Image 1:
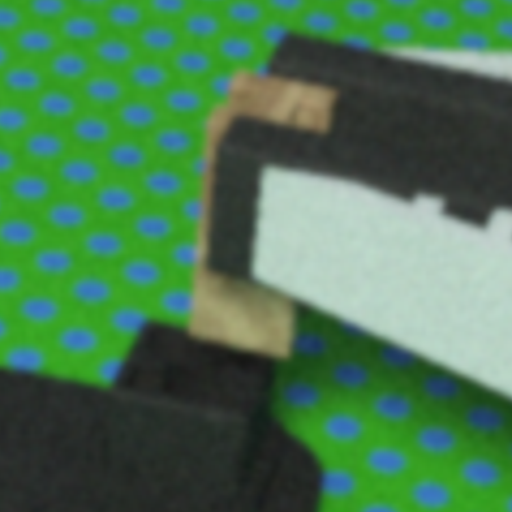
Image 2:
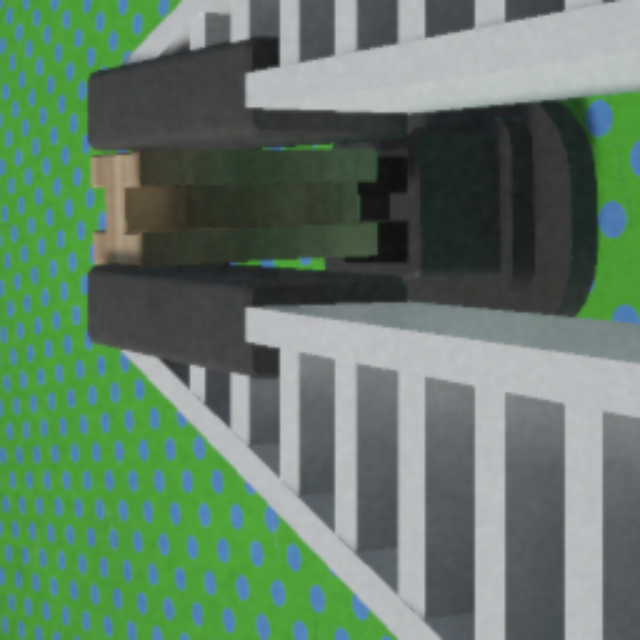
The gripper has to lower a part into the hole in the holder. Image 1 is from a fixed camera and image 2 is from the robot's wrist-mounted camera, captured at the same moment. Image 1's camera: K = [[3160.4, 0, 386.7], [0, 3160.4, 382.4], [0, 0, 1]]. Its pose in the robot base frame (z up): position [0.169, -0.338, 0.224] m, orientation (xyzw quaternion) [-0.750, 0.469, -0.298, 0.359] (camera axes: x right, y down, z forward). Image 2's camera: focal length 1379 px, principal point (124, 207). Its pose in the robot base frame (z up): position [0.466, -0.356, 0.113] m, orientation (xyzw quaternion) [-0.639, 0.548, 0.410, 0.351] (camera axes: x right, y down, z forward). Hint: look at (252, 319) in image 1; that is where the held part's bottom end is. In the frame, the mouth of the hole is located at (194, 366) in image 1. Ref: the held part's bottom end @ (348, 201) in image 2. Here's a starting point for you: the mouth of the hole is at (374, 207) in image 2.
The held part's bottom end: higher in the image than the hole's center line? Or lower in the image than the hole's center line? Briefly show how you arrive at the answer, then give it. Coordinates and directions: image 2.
Tip at (348, 201), hole at (374, 207)
Gap along the axis ≈ 7.7 mm
Pushed straight in, it lands at (405, 201)
Its miss has a component of 5.7 px up in the image
Scale that way ≈ 8.7 px/mm
Offset = 5.7 / 8.7 = 0.7 mm
So: Higher
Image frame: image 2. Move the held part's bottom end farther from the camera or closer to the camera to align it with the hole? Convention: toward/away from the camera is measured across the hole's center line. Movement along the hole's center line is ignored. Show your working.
Image 2: tip at (348, 201), hole at (374, 207)
Image 1: tip at (252, 319), hole at (194, 366)
Let g be the gap along the axis, d the offset away from image 2's camera, and s the offset downward in image 2
s ≈ -0.7 mm
In image 2 it looks 2.9 mm out along the axis: 0.82 g + 0.57 d = 2.9
In image 1 it looks 6.0 mm across the axis (right is positive): -0.97 d - 0.24 s = 6.0
Solving: g = 7.7 mm, d = -6.0 mm
So: Farther
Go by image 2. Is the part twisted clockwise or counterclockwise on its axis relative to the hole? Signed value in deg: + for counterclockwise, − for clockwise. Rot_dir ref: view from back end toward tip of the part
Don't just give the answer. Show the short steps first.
Across its tip, its midline runs from (346, 150) to (349, 253)
Matched to the hole, that would run from (345, 150) to (350, 253)
So it's rolled about 2° clockwise
So: -2
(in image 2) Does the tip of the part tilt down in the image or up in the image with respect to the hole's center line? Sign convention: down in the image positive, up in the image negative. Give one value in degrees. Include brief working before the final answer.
Tip at (348, 201)
20 mm back along its center line: (187, 207)
If it were straight, that would be at (187, 201)
The difference has a component of 5.4 px down in the image
At about 9.56 px/mm, that's 5.4 / 9.56 = 0.6 mm
Its back end leans asin(0.6 / 20) = 2° that way, so its tip points up in the image
So: -2
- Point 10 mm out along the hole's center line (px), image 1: (201, 294)
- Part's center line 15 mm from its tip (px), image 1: (263, 209)
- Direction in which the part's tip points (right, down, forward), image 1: [-0.11, 0.80, 0.59]
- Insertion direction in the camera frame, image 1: [-0.11, 0.82, 0.56]
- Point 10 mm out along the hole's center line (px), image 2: (301, 207)
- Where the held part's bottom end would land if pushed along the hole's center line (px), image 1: (246, 375)
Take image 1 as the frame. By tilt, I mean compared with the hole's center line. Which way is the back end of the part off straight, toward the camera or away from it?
Toward the camera, by 2°.
